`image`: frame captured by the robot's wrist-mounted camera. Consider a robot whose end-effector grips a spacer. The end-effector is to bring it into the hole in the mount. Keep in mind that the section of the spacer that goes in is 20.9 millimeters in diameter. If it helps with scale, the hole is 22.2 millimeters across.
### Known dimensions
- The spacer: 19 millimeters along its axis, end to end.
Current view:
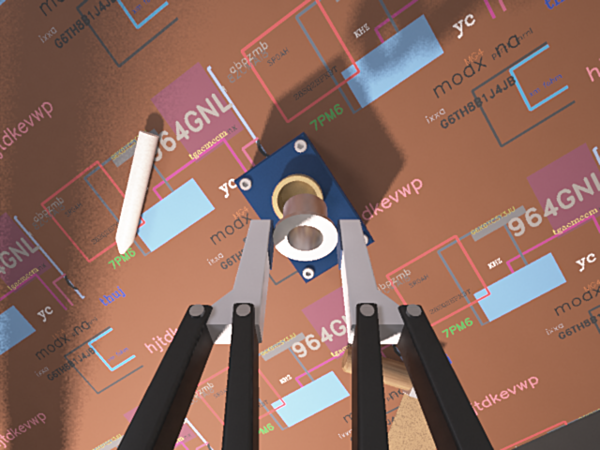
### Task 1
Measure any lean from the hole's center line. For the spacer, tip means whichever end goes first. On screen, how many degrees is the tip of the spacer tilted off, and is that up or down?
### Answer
29°, up

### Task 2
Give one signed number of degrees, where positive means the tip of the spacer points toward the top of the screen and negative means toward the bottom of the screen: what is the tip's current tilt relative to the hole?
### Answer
29

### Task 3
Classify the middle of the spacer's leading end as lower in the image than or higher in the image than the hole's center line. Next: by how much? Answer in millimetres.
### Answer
1.2 mm lower

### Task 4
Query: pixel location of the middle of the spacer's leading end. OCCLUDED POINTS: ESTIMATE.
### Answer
(305, 211)

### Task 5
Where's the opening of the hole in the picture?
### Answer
(297, 201)

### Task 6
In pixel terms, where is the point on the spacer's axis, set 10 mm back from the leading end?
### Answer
(305, 225)

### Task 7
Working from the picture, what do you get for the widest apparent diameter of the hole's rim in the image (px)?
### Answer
41

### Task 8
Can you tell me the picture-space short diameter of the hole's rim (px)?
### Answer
40

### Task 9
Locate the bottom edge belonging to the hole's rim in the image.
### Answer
(297, 221)

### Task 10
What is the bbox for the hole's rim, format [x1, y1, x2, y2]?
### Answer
[277, 180, 317, 221]

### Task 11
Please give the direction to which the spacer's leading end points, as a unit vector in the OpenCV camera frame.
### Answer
[0.00, -0.67, 0.74]

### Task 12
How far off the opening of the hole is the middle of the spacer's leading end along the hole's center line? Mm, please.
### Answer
Unclear from nearly end-on: about 9 to 28 mm. A side view would settle it.

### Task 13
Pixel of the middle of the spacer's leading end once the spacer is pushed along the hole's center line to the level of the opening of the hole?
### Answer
(307, 203)
